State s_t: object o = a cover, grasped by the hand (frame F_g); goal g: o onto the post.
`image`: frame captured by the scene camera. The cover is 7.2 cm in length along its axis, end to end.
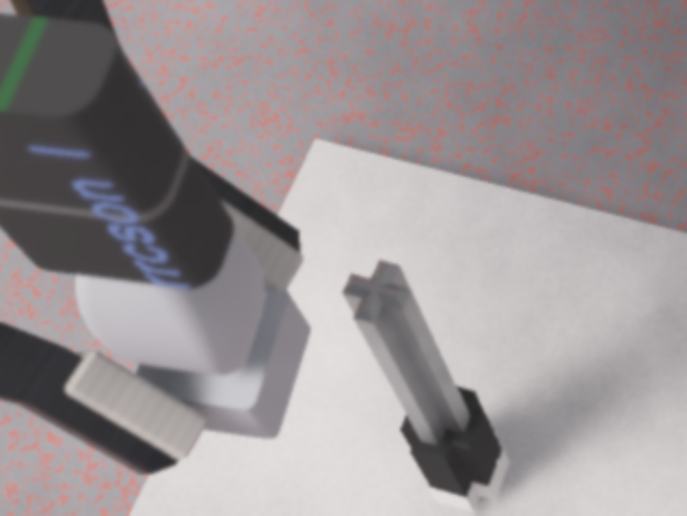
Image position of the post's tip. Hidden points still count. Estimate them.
[374, 287]

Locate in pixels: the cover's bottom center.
[238, 373]

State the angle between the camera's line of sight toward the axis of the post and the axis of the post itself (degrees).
28

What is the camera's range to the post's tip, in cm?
21.1 cm

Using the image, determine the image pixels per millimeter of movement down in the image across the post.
7.1

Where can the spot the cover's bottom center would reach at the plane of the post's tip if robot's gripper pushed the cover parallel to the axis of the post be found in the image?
[249, 389]

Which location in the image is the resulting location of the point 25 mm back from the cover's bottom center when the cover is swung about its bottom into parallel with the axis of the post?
[174, 290]

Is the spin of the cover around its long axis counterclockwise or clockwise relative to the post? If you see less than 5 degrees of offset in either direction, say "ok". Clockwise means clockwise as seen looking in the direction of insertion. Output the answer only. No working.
Counterclockwise

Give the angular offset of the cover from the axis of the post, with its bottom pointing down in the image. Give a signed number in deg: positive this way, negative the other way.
0

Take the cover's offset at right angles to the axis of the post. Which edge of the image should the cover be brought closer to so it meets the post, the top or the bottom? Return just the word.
top

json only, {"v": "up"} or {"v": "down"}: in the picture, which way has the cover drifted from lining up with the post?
{"v": "down"}

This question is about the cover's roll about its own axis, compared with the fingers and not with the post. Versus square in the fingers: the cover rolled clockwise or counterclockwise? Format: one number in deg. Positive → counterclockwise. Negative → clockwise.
13
